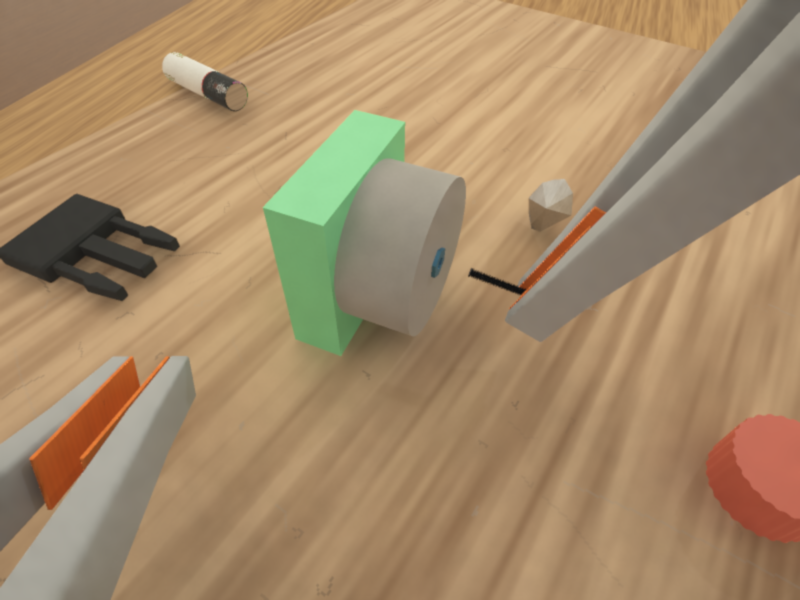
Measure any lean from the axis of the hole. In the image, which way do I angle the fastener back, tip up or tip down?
Tip down
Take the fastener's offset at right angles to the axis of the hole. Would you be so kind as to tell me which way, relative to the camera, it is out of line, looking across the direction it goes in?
Away from the camera
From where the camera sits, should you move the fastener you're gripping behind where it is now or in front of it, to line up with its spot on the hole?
In front
